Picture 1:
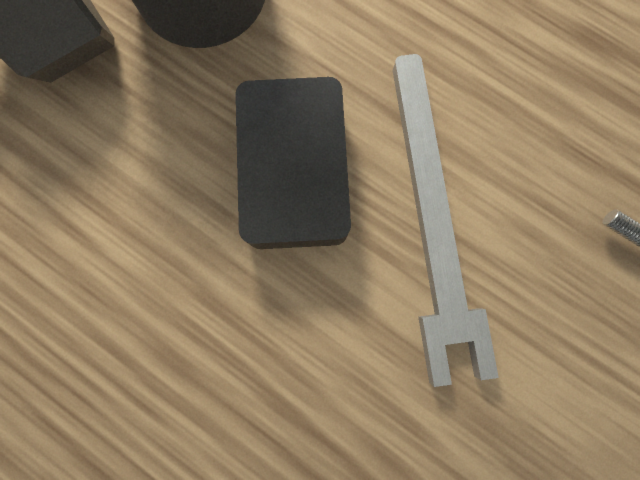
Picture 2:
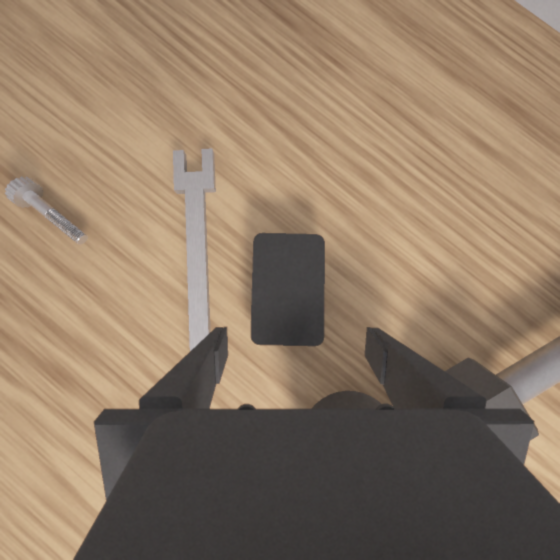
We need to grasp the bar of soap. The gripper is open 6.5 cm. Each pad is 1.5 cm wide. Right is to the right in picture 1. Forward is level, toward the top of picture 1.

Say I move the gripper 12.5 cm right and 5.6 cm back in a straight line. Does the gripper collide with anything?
No.
